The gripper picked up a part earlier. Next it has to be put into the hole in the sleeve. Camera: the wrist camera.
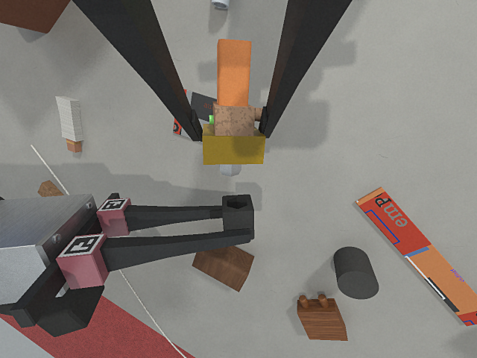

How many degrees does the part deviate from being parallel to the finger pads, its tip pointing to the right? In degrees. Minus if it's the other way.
-5
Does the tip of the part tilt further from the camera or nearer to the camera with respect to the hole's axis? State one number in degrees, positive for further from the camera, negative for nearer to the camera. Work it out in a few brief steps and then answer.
If it were straight, the part would be seen about 67° from end-on
It's seen about 67° from end-on
Its rear end leans 67 - 67 = 0°
Answer: 0
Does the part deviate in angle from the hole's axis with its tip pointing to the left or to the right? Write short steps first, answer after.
Tip at (229, 172)
50 mm back along its center line: (232, 86)
If it were straight, that would be at (224, 86)
The difference has a component of 7.5 px to the right
At about 1.88 px/mm, that's 7.5 / 1.88 = 4.0 mm
Its rear end leans asin(4.0 / 50) = 5° that way, so its tip points to the left
Answer: Left
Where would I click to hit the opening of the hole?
(237, 202)
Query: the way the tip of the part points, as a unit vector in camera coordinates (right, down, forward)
[-0.04, 0.91, 0.41]
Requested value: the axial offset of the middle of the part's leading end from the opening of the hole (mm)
22.1
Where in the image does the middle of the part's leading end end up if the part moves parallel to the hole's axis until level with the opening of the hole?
(231, 202)
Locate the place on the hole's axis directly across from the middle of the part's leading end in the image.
(235, 172)
